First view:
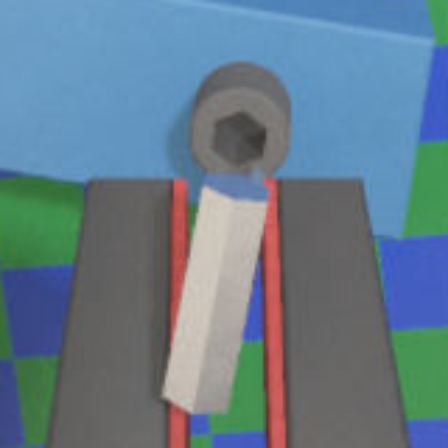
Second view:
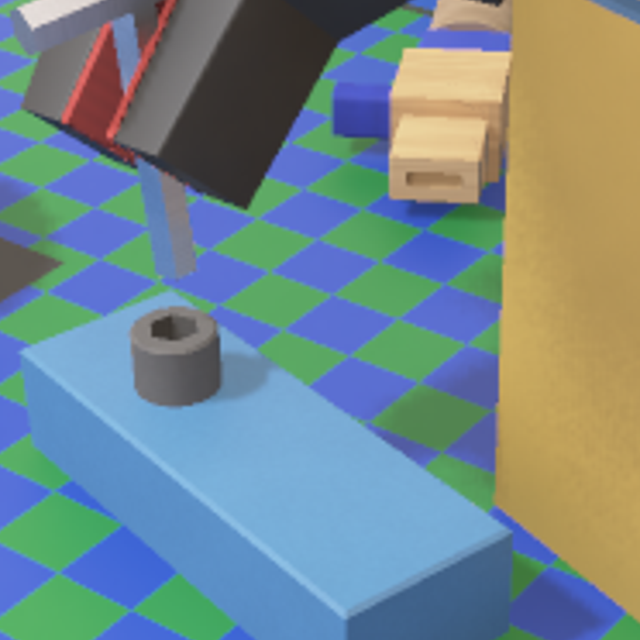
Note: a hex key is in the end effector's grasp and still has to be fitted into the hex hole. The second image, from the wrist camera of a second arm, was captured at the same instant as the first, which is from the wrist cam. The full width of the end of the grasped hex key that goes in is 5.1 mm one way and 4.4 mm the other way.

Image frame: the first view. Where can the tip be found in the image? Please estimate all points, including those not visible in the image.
(248, 190)
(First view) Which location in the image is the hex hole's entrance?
(239, 139)
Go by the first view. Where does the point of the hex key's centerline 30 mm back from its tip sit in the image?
(210, 336)
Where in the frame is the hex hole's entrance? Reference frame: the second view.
(173, 327)
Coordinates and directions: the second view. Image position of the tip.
(176, 267)
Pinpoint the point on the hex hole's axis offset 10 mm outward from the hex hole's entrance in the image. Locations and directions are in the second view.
(167, 246)
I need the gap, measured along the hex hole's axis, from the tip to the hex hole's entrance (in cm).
0.6 cm
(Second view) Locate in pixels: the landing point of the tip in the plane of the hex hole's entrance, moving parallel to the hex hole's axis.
(180, 316)
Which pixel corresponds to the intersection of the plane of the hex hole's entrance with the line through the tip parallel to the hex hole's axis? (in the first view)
(251, 160)
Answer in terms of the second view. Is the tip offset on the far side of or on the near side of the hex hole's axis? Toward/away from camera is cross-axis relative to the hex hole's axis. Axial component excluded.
far side
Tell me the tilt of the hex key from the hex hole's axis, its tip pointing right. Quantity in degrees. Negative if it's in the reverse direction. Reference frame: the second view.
4
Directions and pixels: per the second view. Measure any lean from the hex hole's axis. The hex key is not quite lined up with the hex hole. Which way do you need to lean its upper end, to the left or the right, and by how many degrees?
To the right, 4°
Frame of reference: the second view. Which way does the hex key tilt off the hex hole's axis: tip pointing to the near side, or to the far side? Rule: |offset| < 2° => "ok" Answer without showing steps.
far side
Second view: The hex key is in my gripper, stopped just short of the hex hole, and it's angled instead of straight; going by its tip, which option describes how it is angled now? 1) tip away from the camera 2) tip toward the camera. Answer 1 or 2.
1
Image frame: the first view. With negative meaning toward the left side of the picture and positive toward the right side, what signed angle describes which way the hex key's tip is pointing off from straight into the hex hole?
+3°
